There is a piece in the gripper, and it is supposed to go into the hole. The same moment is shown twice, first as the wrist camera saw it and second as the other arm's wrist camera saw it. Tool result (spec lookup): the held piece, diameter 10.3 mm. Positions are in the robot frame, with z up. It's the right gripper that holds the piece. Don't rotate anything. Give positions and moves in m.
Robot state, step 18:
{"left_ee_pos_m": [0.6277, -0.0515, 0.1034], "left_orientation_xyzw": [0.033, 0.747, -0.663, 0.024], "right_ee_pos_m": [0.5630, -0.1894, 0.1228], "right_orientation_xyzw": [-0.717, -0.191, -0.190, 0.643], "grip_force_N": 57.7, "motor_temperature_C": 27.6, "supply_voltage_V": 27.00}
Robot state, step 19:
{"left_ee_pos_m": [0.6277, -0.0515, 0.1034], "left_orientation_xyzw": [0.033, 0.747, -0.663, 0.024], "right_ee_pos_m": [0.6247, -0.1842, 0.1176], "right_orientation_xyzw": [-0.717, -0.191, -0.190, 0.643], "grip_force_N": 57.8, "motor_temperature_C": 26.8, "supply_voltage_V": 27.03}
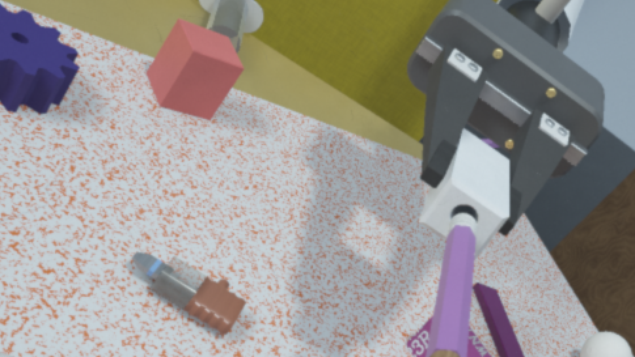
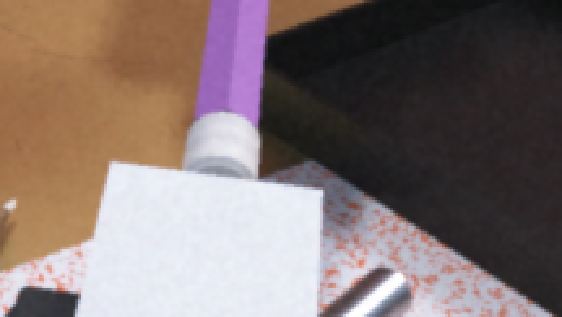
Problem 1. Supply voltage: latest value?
27.03 V
